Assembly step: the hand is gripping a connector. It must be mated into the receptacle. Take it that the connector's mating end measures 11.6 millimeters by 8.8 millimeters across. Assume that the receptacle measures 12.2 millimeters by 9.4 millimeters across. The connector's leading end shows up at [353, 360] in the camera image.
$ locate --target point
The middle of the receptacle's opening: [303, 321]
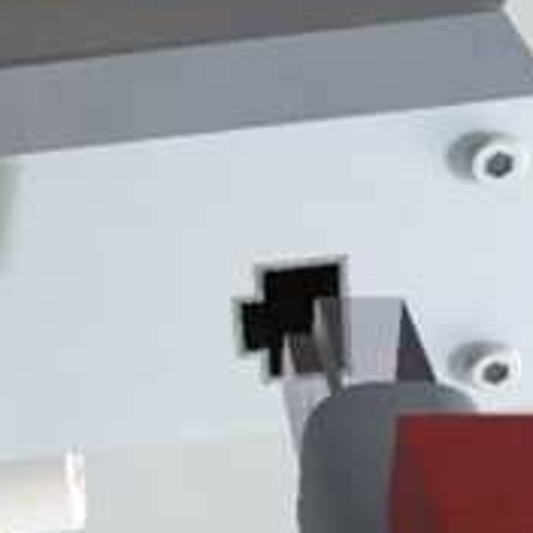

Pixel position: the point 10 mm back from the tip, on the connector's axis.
[376, 431]
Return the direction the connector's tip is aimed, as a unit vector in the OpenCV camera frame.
[-0.01, -0.40, 0.92]
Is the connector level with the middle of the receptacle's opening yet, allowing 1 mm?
no
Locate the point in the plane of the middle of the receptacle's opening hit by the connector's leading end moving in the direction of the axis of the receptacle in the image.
[314, 224]
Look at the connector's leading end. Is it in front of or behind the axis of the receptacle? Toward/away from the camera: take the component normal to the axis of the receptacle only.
in front
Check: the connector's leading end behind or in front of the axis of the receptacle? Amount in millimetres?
9.9 mm in front
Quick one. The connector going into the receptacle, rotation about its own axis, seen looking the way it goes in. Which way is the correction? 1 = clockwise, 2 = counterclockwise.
2
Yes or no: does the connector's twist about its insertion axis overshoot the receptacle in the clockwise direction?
Yes
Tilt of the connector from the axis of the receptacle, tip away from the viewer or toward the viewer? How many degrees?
6 degrees away
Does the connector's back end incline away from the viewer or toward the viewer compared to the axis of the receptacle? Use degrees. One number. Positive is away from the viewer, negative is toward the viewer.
-6
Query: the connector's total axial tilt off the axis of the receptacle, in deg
6
